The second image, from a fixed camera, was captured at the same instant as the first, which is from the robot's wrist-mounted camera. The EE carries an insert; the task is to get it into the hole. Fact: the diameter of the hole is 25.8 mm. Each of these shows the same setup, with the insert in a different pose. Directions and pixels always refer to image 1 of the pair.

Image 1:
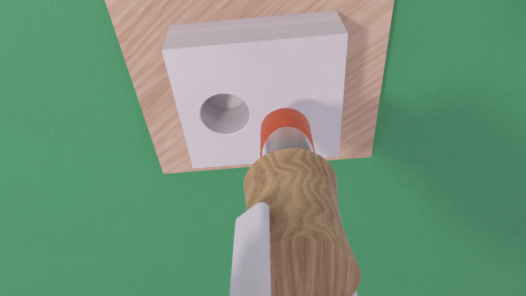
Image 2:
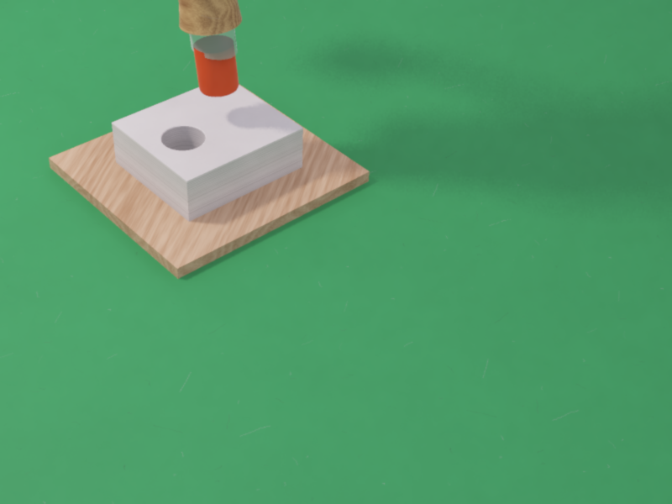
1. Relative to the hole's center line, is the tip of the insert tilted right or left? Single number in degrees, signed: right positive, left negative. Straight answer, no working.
2
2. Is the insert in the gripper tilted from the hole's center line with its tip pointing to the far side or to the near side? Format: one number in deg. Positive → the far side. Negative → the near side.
6
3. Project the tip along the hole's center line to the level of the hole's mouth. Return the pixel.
(281, 104)
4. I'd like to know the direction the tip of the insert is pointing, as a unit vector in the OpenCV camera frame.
[0.00, -0.57, 0.82]

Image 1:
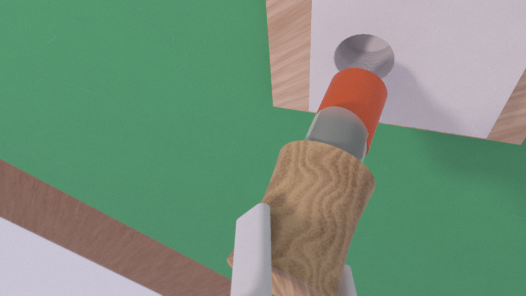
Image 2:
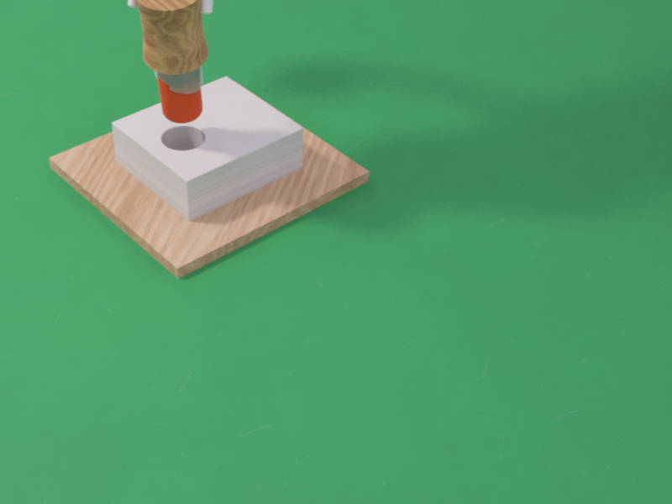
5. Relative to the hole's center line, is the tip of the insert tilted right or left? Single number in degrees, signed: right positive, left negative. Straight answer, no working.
8
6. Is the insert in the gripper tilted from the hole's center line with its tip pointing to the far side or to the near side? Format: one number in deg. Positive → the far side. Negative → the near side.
-7
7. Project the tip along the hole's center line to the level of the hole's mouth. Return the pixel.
(364, 60)
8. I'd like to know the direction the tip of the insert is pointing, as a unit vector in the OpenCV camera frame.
[0.41, -0.78, 0.47]

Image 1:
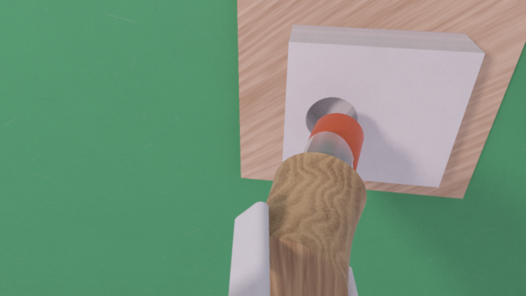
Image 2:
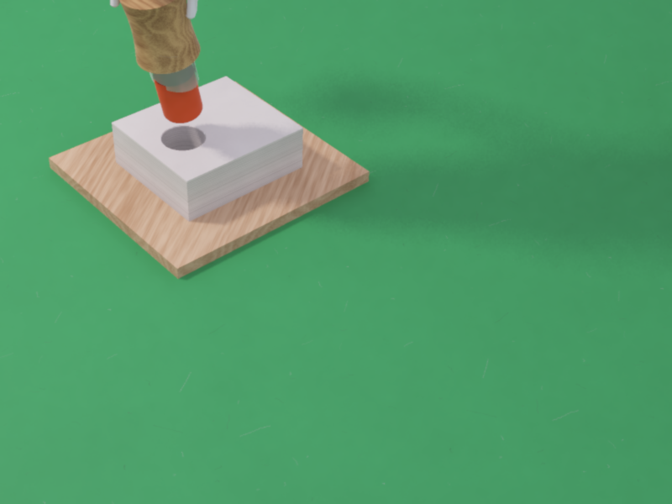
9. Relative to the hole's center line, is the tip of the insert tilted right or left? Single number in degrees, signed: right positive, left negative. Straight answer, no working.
12
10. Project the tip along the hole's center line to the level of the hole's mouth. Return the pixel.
(337, 117)
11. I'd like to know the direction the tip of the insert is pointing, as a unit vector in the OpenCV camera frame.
[0.33, -0.54, 0.77]

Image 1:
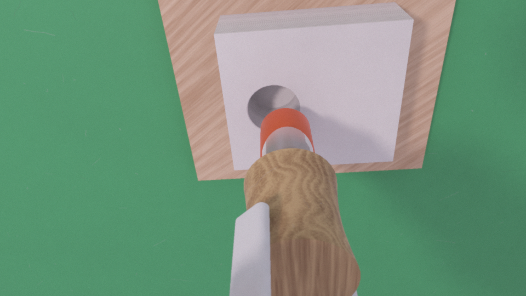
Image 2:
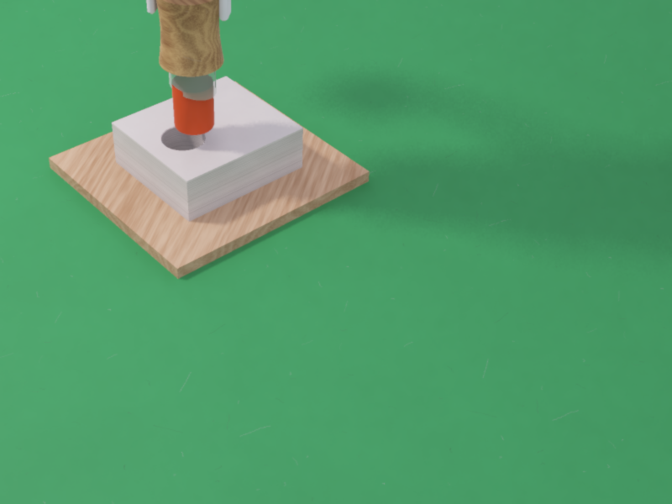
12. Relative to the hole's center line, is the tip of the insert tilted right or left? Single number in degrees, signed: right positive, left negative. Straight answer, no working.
0
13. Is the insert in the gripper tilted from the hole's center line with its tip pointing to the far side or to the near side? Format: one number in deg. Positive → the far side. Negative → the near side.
0
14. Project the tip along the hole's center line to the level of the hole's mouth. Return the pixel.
(284, 118)
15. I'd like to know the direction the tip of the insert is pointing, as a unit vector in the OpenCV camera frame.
[0.00, -0.57, 0.82]

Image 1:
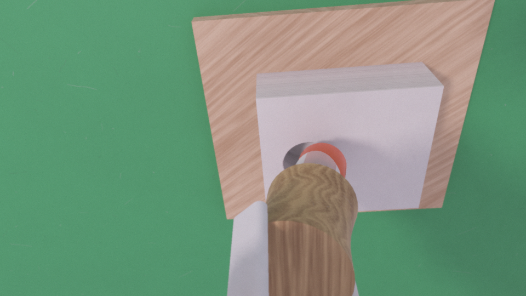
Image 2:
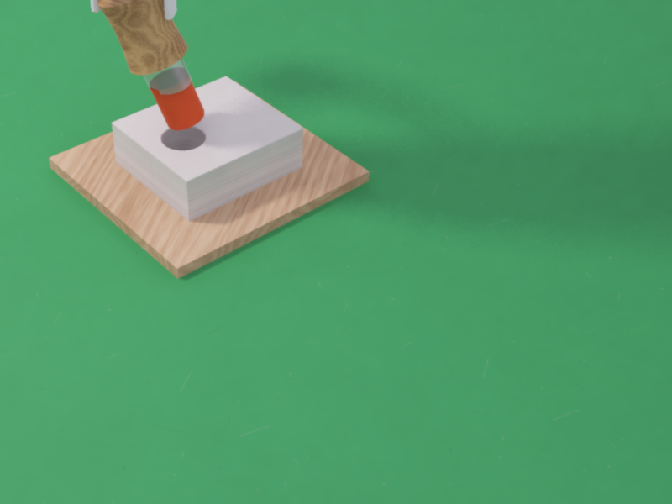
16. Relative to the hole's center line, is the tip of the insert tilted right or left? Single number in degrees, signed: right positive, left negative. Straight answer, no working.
11
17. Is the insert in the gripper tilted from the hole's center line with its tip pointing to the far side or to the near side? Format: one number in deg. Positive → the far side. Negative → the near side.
17
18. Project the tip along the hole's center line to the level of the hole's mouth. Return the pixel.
(320, 155)
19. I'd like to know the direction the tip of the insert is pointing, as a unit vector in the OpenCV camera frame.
[0.25, -0.34, 0.91]
